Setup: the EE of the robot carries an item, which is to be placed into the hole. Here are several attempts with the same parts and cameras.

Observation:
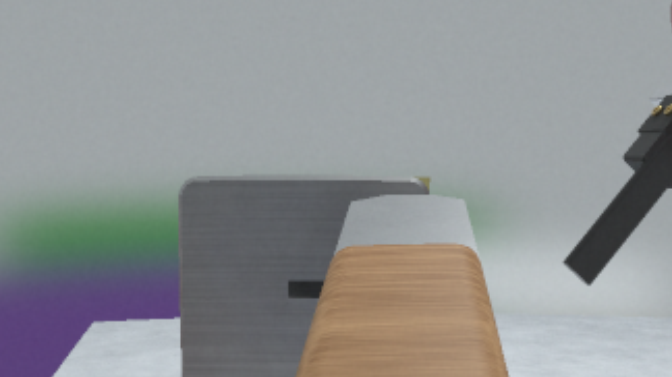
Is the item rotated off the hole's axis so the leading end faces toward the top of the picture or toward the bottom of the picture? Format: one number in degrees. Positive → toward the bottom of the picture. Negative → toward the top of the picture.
-11

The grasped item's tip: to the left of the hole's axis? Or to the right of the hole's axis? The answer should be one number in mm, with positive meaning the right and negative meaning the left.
15

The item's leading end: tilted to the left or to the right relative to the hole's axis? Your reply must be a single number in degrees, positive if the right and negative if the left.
0

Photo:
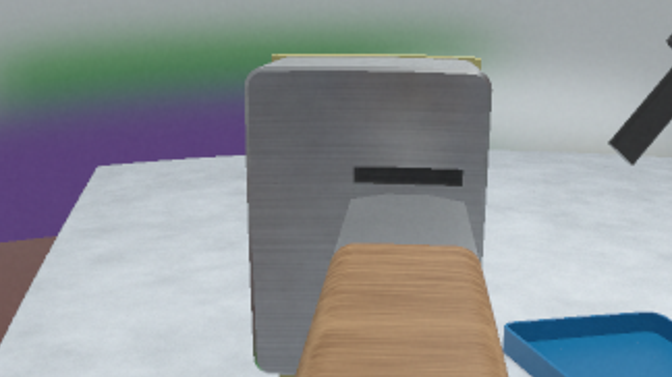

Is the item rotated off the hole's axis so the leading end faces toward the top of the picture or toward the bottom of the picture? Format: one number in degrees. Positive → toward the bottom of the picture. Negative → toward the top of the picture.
0

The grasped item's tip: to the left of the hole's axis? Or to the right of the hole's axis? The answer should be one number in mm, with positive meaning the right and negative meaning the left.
0

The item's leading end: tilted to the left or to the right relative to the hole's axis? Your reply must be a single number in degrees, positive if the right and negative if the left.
0

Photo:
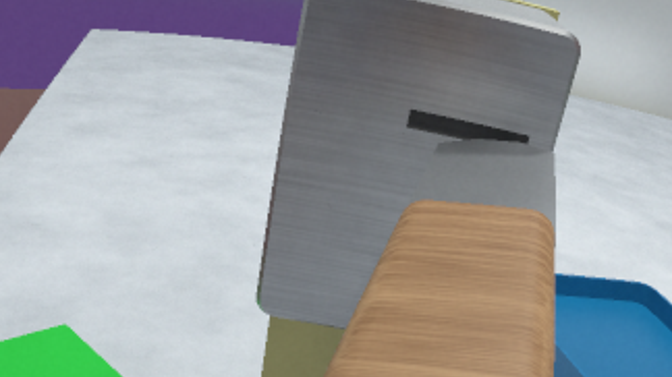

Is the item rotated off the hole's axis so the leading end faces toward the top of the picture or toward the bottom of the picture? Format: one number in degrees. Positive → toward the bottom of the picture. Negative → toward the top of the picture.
0

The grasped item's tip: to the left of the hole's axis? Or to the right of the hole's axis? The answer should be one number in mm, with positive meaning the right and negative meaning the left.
6

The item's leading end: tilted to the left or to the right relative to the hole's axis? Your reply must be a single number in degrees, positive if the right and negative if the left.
7

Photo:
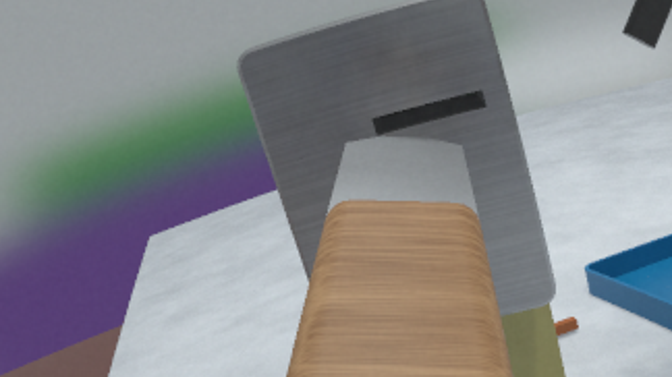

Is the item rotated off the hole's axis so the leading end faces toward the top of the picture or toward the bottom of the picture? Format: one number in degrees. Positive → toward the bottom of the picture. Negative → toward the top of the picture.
-6

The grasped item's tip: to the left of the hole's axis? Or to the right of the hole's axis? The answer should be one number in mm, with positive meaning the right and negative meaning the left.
-6

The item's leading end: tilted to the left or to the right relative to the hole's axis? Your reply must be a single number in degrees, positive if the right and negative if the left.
0

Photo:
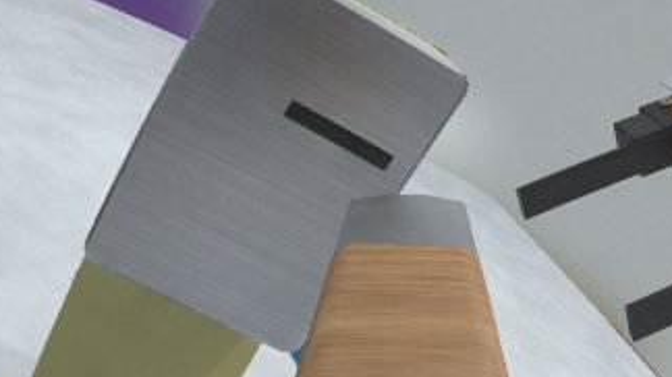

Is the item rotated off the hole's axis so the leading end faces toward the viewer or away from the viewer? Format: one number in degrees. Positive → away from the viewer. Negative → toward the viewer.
7

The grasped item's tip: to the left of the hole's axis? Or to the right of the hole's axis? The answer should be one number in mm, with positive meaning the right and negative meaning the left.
10

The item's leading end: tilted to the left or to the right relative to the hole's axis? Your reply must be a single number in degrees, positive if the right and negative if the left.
5
